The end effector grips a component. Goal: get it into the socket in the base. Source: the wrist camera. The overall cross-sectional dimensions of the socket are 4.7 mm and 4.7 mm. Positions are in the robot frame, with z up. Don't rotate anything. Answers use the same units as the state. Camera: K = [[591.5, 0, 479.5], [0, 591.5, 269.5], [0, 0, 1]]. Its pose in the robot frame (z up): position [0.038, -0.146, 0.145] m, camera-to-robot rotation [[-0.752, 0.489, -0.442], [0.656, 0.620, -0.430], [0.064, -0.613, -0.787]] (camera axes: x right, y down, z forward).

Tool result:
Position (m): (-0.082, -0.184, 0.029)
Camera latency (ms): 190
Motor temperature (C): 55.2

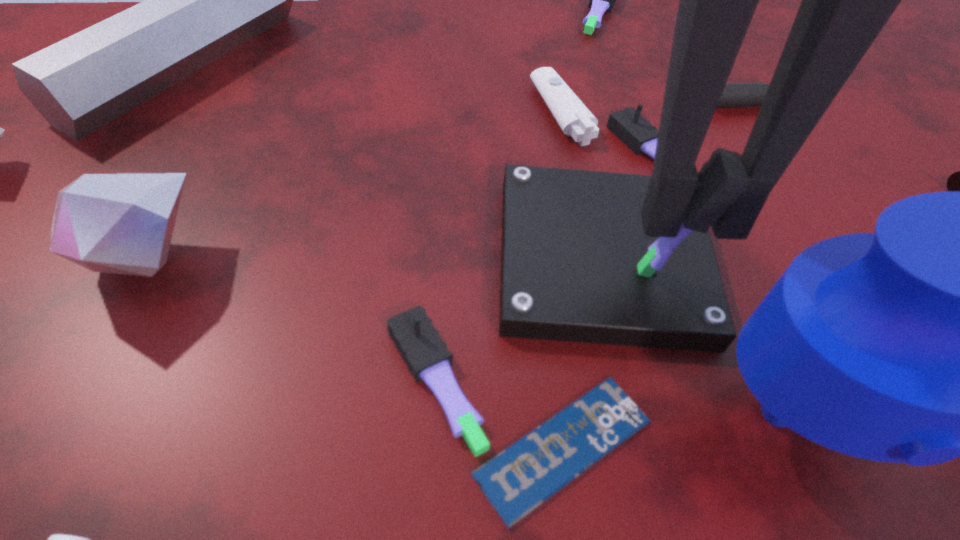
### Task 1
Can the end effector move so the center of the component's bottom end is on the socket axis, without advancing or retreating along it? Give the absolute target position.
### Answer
(-0.084, -0.183, 0.029)
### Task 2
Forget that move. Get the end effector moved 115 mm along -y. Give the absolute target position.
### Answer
(-0.082, -0.299, 0.029)
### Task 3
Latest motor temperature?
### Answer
55.2 C
